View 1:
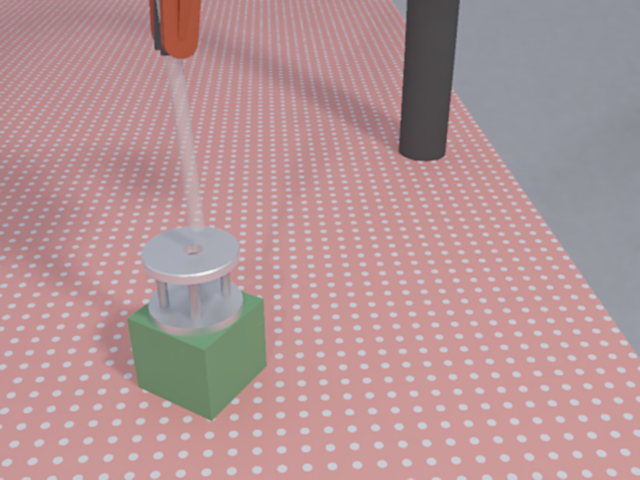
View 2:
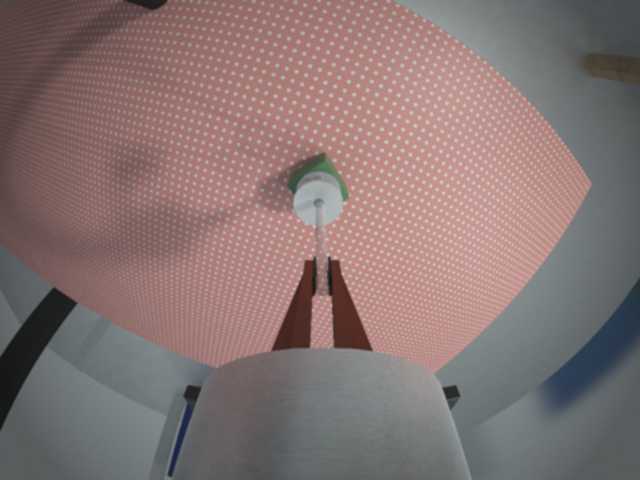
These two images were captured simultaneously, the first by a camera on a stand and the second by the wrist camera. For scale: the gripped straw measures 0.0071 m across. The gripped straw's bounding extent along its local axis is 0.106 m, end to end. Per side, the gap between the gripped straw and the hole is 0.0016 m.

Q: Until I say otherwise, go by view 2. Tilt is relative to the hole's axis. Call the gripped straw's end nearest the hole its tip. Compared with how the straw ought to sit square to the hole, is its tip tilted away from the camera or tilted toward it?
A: Toward it
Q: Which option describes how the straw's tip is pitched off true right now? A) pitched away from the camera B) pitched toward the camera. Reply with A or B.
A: B
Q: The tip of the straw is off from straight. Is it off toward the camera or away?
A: toward
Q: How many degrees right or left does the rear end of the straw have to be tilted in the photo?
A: 2° left.
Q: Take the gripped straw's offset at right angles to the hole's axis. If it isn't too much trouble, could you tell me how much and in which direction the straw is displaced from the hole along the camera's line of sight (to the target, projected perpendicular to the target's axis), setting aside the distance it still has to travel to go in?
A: 2.9 mm toward the camera
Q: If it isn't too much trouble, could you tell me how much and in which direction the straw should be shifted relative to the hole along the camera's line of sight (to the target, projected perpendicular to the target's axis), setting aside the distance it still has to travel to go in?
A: 2.9 mm away from the camera
